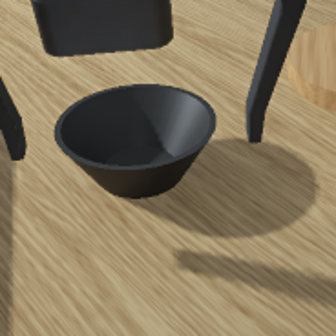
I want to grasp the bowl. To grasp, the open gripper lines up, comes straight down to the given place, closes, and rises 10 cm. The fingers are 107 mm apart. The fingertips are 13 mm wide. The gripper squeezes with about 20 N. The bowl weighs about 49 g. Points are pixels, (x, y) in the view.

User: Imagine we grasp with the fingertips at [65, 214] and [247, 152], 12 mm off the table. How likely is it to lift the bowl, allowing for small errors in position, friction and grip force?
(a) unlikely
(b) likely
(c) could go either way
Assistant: c
